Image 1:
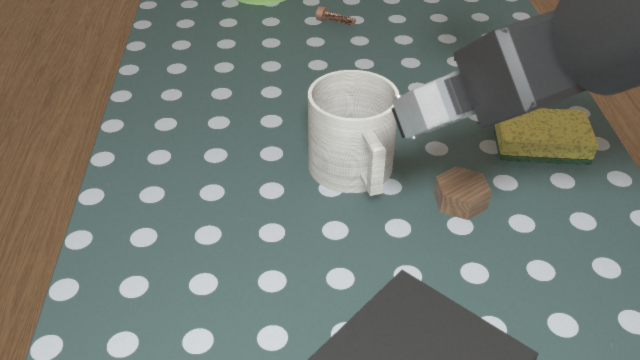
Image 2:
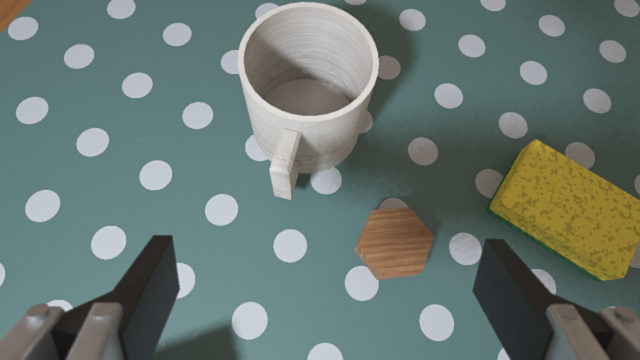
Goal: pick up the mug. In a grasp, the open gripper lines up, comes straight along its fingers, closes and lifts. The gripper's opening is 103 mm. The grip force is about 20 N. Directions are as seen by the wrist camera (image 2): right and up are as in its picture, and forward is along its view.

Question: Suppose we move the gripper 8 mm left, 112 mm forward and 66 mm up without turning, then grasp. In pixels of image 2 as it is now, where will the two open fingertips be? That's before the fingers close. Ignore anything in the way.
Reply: [227, 117] and [394, 121]

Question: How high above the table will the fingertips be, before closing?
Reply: 69 mm

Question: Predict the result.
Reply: It's held firmly, and lifts cleanly.
